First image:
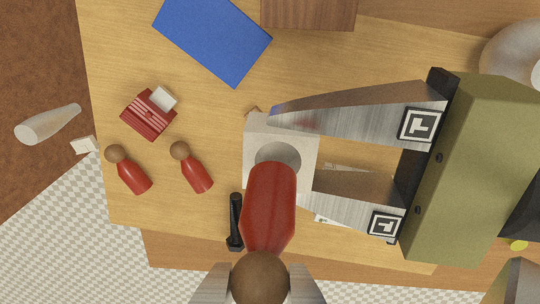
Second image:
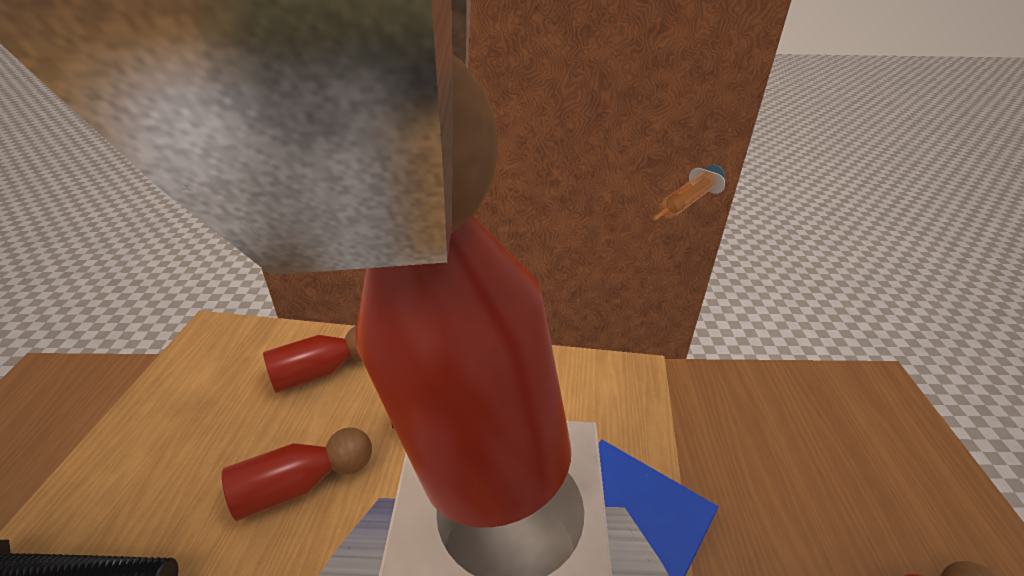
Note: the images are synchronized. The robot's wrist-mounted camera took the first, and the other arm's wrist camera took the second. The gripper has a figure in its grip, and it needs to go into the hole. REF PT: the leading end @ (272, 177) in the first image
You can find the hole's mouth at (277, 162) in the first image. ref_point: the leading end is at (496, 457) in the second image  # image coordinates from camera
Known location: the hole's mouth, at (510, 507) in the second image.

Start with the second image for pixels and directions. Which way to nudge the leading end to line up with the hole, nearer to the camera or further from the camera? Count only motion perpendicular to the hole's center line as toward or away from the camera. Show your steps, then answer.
The second image: leading end at (496, 457), hole at (510, 507)
The first image: leading end at (272, 177), hole at (277, 162)
Let g be the gap along the axis, d the offset away from the second image's camera, and s the offset to the right in the second image
s ≈ -2.5 mm
In the second image it looks 7.7 mm out along the axis: 0.5 g + 0.87 d + 0.02 s = 7.7
In the first image it looks -2.2 mm across the axis (right is positive): -1.0 d - 0.01 s = -2.2
Solving: g = 11.6 mm, d = 2.2 mm
So: Nearer
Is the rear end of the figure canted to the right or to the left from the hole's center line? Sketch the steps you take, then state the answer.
Leading end at (496, 457)
30 mm back along its center line: (451, 320)
If it were straight, that would be at (495, 322)
The difference has a component of 44.7 px to the left
At about 7.51 px/mm, that's 44.7 / 7.51 = 6.0 mm
Its rear end leans asin(6.0 / 30) = 12° that way, so its leading end points to the right
So: Left
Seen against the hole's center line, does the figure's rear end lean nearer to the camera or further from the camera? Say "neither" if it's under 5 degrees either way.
neither
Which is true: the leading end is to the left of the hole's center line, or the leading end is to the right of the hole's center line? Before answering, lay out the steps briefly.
Leading end at (496, 457), hole at (510, 507)
Gap along the axis ≈ 11.8 mm
Pushed straight in, it lands at (496, 496)
Its miss has a component of 14.1 px to the left
Scale that way ≈ 5.62 px/mm
Offset = 14.1 / 5.62 = 2.5 mm
So: Left
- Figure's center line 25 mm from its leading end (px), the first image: (267, 217)
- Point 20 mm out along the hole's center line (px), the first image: (276, 183)
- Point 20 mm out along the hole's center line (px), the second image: (512, 438)
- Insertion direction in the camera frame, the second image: [-0.01, 0.78, 0.62]
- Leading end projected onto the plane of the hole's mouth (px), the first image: (273, 165)
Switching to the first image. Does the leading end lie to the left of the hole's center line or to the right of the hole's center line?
Left
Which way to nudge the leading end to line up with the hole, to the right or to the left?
Right
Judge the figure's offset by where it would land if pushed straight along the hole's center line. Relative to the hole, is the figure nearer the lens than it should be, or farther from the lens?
Farther
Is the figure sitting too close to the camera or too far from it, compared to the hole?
Too far
